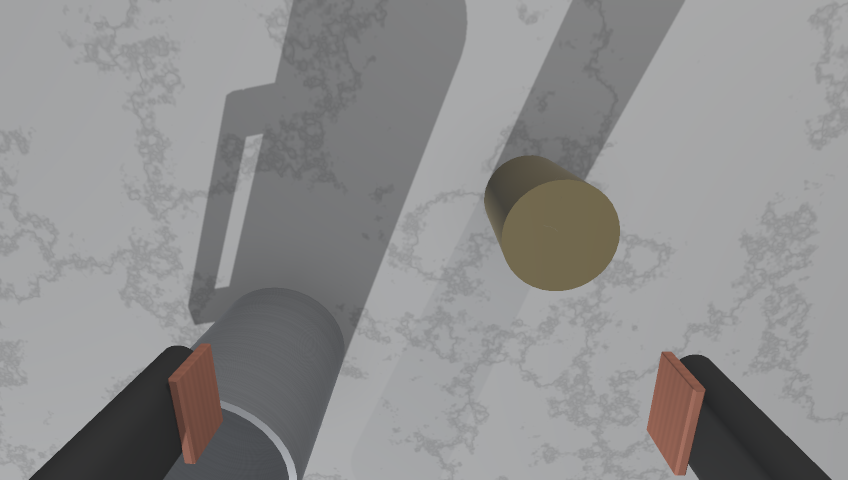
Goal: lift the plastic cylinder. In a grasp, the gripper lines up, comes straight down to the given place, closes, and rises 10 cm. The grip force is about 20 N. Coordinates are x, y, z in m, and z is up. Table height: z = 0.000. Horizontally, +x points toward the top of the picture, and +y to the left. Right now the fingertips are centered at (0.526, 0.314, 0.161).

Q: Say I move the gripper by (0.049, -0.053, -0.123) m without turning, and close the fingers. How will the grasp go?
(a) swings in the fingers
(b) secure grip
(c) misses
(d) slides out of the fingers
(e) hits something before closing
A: c
